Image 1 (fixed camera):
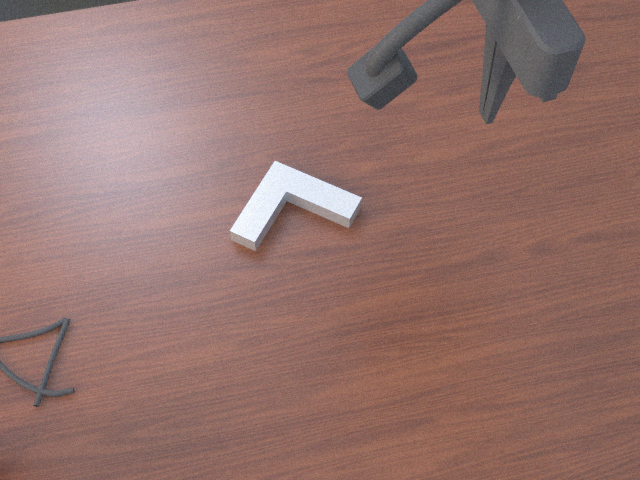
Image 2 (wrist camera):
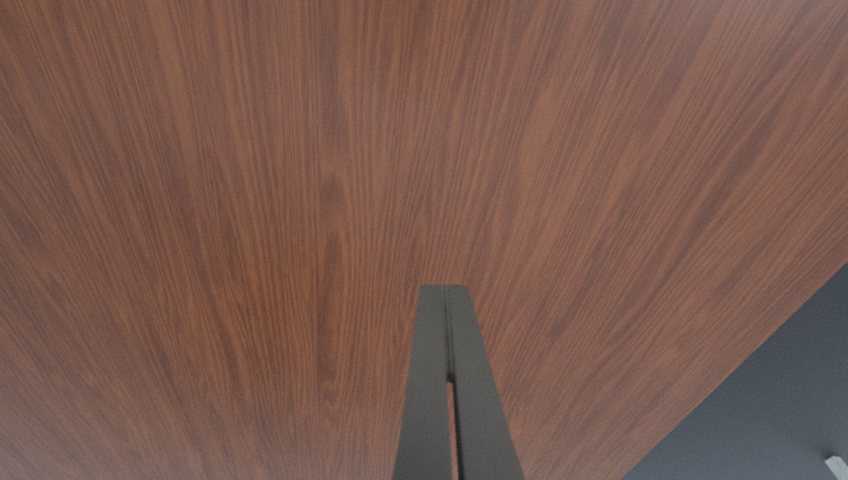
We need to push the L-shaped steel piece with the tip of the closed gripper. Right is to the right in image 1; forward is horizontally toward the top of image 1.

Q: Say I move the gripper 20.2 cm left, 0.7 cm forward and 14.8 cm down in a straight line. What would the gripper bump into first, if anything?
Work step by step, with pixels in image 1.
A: Path of the gripper's tip: (485, 117) to (255, 202)
Height above the table: 14.5 cm to -0.3 cm
After 21.5 cm, a finger hits the L-shaped steel piece at (281, 192).
Answer: The L-shaped steel piece
